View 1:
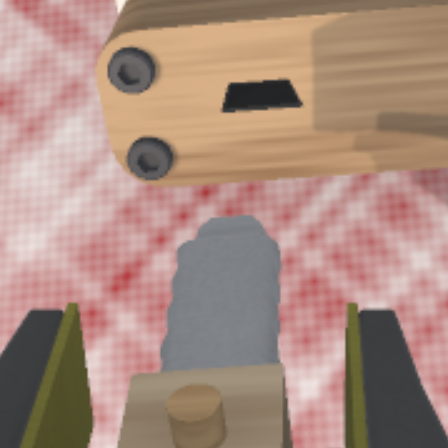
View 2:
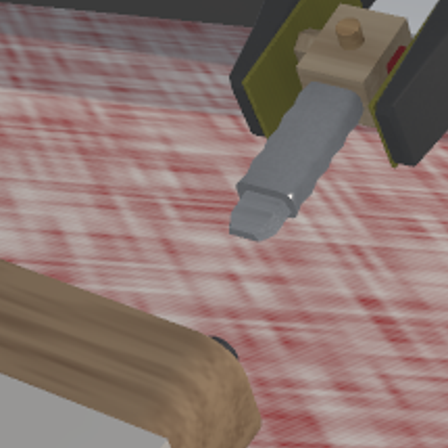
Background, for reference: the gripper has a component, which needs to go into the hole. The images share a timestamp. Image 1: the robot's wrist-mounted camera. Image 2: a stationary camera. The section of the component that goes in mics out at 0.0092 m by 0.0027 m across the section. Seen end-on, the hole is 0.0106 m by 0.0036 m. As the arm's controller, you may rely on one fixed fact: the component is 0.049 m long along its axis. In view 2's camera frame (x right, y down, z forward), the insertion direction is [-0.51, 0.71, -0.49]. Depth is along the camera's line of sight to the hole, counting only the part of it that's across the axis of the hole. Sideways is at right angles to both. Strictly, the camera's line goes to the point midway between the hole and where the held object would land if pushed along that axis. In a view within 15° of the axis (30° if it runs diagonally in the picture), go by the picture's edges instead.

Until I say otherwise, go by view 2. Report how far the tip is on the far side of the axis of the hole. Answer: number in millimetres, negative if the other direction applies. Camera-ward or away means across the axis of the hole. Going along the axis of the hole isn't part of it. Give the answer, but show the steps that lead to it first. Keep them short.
View 2: tip at (242, 234), hole at (136, 347)
View 1: tip at (232, 222), hole at (260, 95)
Let g be the gap along the axis, d the offset away from view 2's camera, and s the offset to the right in view 2
s ≈ 2.4 mm
In view 2 it looks 25.6 mm out along the axis: 0.9 g - 0.43 d = 25.6
In view 1 it looks -0.8 mm across the axis (right is positive): 0.78 d - 0.63 s = -0.8
Solving: g = 28.9 mm, d = 0.9 mm
Answer: 0.9
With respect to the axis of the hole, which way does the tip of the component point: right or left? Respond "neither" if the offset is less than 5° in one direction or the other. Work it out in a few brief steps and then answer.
Tip at (242, 234)
30 mm back along its center line: (327, 109)
If it were straight, that would be at (335, 114)
The difference has a component of 8.9 px left
At about 5.82 px/mm, that's 8.9 / 5.82 = 1.5 mm
Its tail end leans asin(1.5 / 30) = 3° that way, so its tip points right
Answer: neither
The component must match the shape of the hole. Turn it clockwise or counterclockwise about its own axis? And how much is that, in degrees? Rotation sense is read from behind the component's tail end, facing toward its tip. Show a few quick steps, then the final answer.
Across its tip, its midline runs from (228, 230) to (257, 238)
Matched to the hole, that would run from (227, 230) to (257, 239)
So it's rolled about 1° clockwise
Answer: Counterclockwise, 1°
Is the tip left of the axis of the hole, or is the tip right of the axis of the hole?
Right
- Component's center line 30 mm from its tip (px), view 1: (216, 393)
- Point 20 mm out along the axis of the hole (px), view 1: (248, 167)
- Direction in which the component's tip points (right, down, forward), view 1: [-0.01, -0.51, 0.86]
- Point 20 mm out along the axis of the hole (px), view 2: (203, 260)
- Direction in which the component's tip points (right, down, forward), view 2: [-0.46, 0.73, -0.50]
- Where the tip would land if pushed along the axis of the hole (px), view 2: (146, 359)
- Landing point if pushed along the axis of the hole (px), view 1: (252, 110)
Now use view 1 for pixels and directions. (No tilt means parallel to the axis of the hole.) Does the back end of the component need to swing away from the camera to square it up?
Yes
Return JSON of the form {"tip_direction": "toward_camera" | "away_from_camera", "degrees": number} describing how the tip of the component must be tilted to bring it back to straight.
{"tip_direction": "toward_camera", "degrees": 2}
